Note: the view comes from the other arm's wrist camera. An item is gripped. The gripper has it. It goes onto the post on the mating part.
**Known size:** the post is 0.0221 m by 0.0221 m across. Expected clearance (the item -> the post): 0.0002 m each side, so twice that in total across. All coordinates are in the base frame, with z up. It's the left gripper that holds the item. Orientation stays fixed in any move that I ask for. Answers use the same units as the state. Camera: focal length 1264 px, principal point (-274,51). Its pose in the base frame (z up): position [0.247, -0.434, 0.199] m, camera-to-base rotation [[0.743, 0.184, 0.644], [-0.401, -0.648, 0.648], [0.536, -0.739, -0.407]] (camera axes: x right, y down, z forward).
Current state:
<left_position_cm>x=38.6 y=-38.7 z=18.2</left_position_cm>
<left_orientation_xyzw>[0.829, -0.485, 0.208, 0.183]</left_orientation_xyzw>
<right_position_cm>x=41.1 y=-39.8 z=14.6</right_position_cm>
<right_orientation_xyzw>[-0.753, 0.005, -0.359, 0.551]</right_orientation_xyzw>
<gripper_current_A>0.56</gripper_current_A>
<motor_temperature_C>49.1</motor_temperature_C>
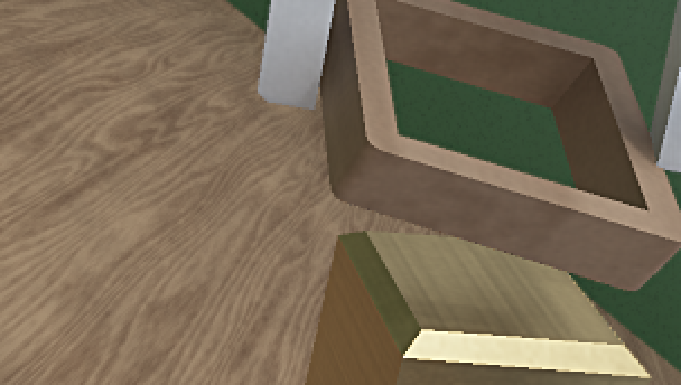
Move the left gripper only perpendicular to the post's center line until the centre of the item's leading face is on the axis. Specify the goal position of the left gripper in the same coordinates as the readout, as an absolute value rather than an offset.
x=38.6 y=-39.2 z=18.4
